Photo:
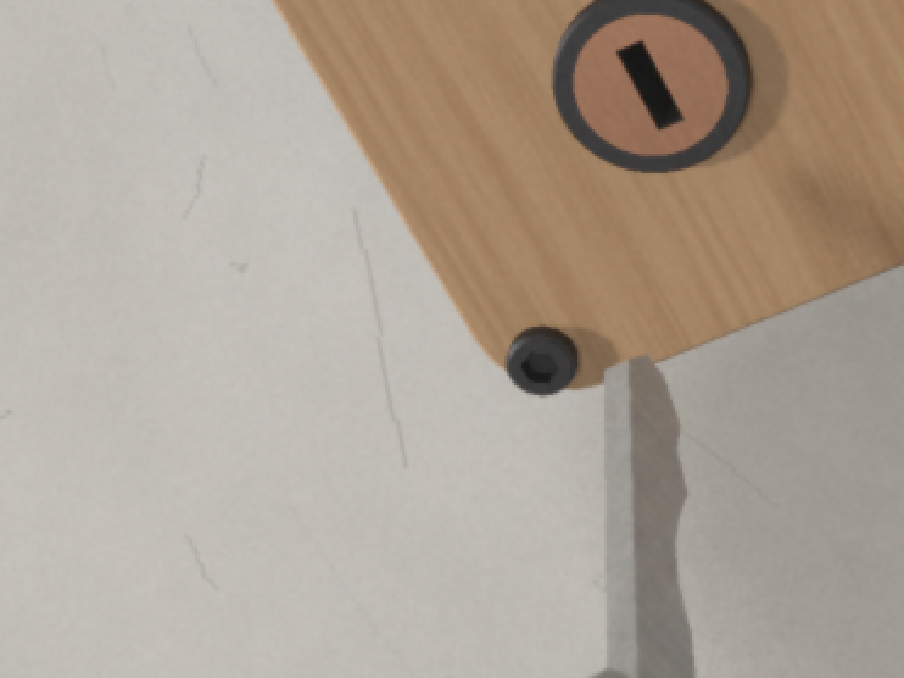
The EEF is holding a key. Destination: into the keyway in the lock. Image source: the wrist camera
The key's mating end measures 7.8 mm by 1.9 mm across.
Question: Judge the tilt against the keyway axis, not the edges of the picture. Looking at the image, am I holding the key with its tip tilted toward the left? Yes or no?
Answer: Yes
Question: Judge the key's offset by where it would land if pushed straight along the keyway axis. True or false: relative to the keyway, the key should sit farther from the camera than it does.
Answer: False
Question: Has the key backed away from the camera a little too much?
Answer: Yes
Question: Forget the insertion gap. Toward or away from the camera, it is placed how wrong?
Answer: Too far away from the camera
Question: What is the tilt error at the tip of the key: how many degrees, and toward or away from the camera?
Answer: 8° toward the camera
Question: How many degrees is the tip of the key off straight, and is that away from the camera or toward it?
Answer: 8°, toward the camera
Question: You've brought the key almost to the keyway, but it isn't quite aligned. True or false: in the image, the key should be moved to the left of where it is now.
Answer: True
